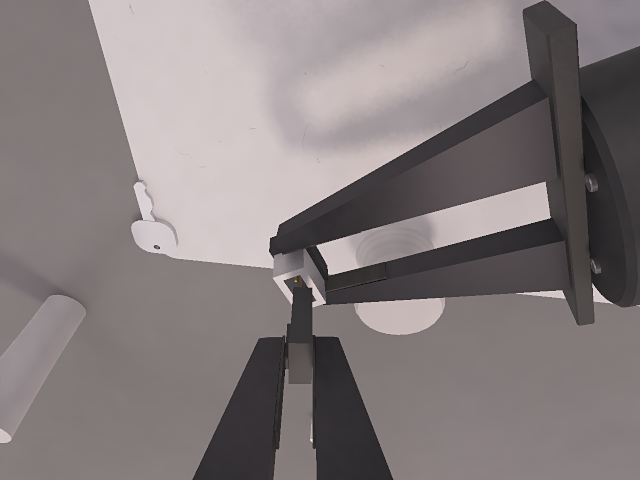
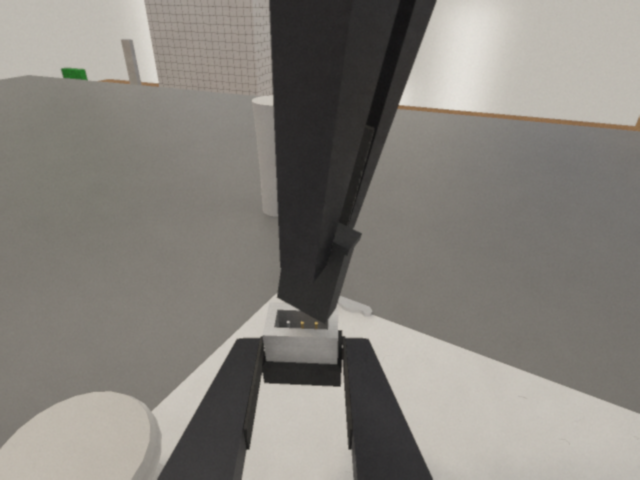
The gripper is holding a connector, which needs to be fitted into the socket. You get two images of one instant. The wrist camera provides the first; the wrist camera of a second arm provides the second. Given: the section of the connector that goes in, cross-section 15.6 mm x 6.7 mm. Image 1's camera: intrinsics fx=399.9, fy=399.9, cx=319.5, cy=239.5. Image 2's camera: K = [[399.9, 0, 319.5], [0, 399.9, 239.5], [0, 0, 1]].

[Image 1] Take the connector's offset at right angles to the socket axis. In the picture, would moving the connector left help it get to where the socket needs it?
Yes
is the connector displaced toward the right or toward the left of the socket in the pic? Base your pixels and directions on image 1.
toward the right
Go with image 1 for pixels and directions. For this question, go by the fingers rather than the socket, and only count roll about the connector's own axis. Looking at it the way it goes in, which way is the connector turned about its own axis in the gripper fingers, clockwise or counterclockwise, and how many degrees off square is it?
2° clockwise
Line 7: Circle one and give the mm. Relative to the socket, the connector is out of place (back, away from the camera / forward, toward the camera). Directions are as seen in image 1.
Forward, toward the camera, 2.1 mm
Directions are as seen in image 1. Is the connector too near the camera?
Yes
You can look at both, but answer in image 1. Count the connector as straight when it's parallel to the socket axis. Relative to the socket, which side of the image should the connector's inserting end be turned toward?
Left
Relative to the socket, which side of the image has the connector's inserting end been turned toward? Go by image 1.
Right
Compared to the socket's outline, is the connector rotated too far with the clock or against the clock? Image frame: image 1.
with
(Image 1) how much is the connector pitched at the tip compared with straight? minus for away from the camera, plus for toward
-10°
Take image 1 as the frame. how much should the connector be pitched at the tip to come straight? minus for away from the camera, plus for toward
+10°
